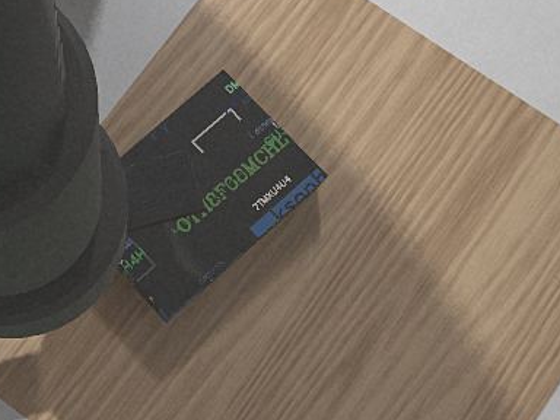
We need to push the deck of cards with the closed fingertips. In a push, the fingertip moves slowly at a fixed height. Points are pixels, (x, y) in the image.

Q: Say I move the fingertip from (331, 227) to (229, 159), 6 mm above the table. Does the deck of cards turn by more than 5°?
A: Yes.
